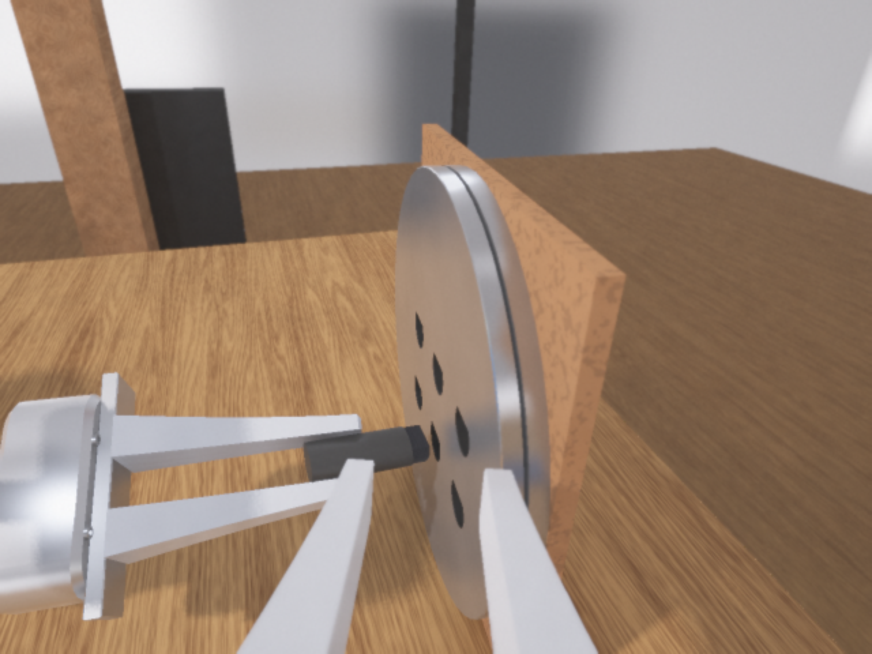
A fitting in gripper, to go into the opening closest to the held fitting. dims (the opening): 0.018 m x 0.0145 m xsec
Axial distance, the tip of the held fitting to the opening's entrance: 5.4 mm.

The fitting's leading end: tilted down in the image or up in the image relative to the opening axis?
Up
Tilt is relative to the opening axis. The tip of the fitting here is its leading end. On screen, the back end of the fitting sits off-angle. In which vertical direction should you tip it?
Up
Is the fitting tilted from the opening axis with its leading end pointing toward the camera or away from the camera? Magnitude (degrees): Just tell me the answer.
9° away
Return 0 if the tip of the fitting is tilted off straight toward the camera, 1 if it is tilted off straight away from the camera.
1
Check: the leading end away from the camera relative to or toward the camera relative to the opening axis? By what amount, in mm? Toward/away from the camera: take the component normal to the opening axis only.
Can't tell exactly from this view: probably between 3.0 mm toward and 11.0 mm away. I'd look again from closer, or from another side.
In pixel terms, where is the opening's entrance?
(435, 440)
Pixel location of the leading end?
(423, 442)
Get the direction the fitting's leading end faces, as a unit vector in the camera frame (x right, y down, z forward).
[0.92, -0.09, 0.37]
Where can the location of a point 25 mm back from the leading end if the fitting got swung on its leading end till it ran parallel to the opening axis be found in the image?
(367, 450)
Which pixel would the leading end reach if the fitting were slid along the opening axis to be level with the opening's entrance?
(435, 440)
